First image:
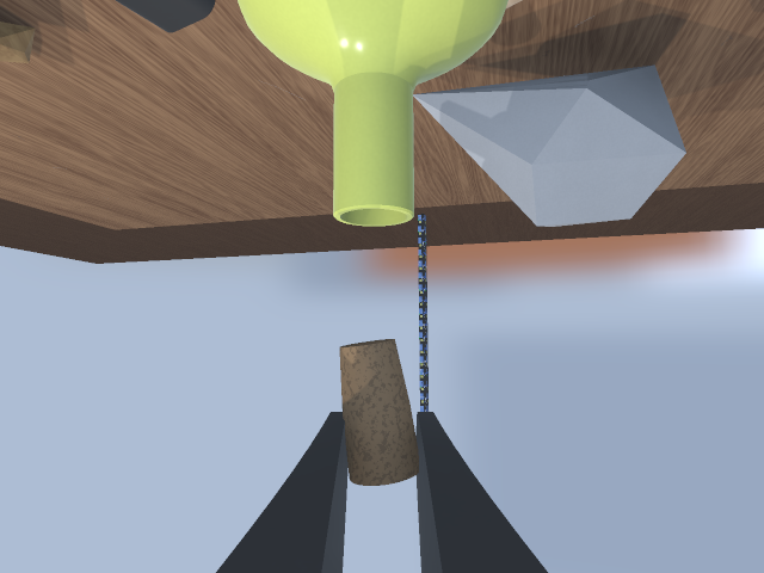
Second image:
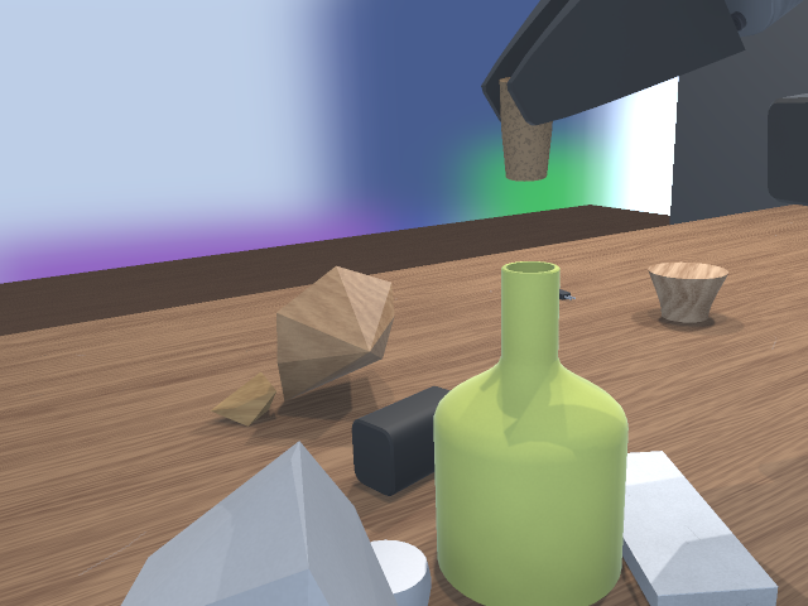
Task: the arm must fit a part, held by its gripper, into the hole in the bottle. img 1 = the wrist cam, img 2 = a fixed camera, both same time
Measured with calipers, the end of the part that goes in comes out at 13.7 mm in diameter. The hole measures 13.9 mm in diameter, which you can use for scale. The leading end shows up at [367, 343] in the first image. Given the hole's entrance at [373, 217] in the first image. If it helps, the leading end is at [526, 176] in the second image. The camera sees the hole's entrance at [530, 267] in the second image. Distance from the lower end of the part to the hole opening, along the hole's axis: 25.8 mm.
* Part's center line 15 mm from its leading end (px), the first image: [377, 417]
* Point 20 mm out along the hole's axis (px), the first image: [374, 314]
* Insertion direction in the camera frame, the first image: [0.00, -0.99, 0.11]
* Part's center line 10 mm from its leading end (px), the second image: [526, 140]
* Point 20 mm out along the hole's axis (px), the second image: [530, 197]
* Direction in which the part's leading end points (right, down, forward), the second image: [0.05, 0.91, 0.41]
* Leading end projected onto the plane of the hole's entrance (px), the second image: [525, 266]
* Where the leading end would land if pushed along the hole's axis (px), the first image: [367, 218]

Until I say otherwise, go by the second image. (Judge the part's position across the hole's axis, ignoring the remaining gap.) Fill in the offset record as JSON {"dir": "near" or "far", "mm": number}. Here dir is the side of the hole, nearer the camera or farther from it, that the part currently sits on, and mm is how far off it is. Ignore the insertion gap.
{"dir": "far", "mm": 0.9}

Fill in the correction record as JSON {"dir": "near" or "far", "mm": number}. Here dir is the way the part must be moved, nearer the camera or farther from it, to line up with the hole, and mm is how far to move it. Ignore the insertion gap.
{"dir": "near", "mm": 0.9}

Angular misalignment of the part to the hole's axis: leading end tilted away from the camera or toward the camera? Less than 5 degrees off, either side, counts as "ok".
Away

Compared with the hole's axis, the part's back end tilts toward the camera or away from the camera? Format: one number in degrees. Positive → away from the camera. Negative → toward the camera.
-9
